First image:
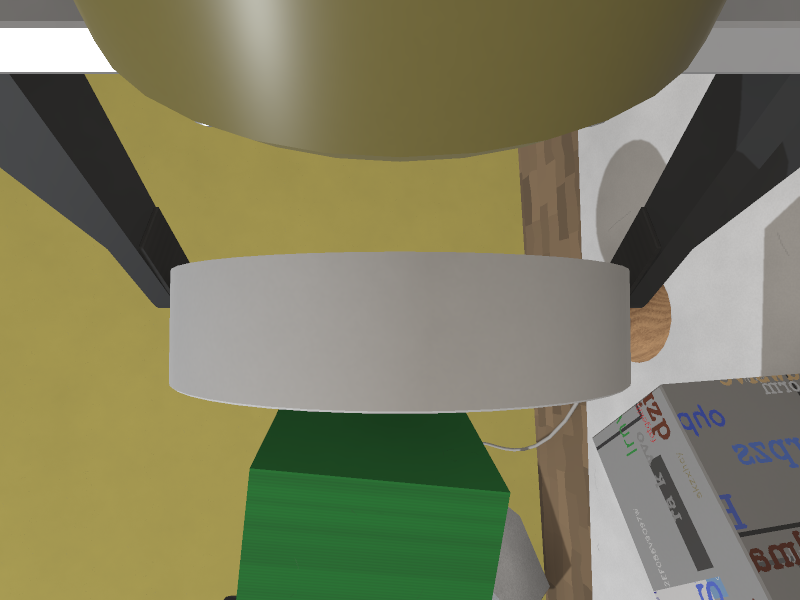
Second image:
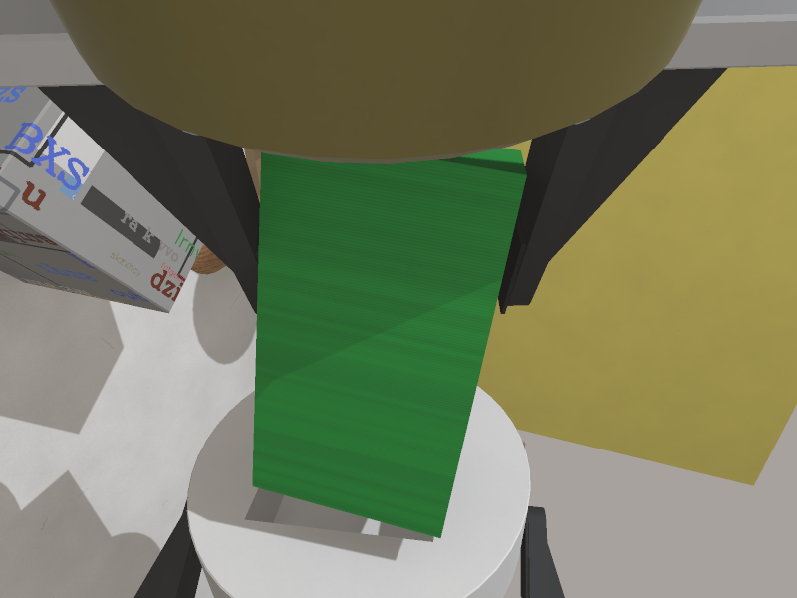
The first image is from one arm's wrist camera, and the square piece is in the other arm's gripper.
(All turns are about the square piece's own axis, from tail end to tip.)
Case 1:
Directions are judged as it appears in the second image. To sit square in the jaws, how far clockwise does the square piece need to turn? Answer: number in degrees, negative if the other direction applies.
-13
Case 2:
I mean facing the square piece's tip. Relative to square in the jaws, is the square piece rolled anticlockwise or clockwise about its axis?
anticlockwise
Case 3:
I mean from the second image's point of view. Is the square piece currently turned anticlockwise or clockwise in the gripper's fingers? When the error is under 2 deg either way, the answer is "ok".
clockwise
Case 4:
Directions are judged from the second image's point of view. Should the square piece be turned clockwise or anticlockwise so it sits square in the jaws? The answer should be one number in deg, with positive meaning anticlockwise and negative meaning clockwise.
13
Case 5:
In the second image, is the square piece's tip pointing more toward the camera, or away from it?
away
